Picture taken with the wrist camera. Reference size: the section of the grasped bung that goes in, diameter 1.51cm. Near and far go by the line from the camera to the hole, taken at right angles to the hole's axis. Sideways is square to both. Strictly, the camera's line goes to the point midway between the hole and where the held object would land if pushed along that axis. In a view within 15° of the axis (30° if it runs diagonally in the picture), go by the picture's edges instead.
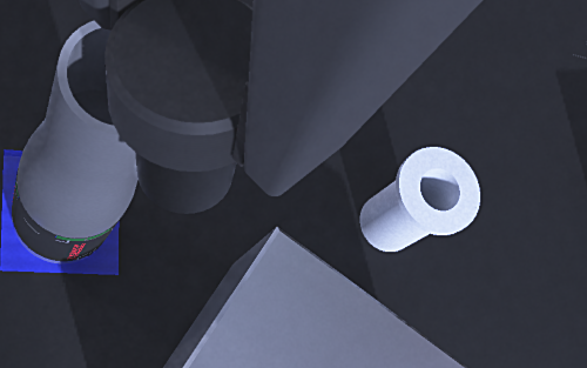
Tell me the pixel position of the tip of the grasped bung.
[185, 170]
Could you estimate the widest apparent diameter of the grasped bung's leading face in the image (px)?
96 px
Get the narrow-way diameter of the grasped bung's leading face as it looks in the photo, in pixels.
83 px
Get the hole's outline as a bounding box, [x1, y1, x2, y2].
[67, 26, 170, 126]
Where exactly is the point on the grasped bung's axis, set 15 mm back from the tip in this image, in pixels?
[189, 113]
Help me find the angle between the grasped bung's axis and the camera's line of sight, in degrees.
29.7°
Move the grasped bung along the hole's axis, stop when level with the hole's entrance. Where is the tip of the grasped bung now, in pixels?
[179, 176]
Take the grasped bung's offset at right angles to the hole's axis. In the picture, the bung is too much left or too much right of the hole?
Too much right
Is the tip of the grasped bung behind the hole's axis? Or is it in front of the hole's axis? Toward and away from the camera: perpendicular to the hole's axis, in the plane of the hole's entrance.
In front
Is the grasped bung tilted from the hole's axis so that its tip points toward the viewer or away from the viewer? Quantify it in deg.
Toward, 6.9°
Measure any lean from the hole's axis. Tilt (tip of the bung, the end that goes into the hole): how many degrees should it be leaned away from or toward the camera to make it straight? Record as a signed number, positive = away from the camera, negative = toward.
6.9°
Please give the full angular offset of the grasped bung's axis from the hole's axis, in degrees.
17.2°
